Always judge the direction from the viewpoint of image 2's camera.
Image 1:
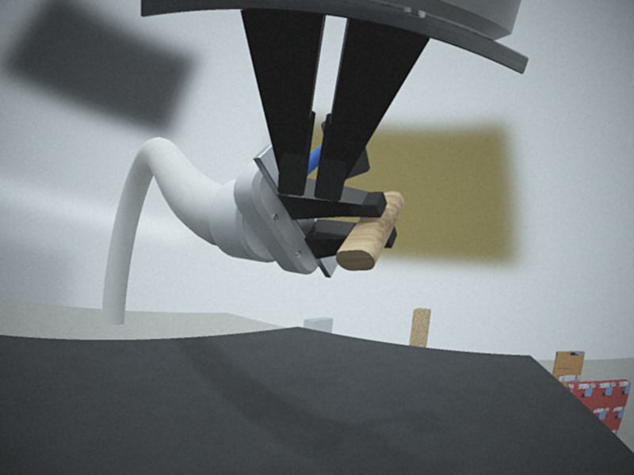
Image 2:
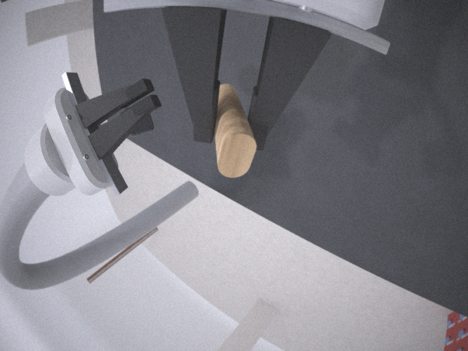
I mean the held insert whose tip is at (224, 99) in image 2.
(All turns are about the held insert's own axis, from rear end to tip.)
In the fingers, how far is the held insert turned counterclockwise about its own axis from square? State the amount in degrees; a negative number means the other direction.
-6
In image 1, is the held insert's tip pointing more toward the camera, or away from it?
Toward
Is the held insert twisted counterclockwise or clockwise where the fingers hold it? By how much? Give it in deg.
Clockwise, 6°
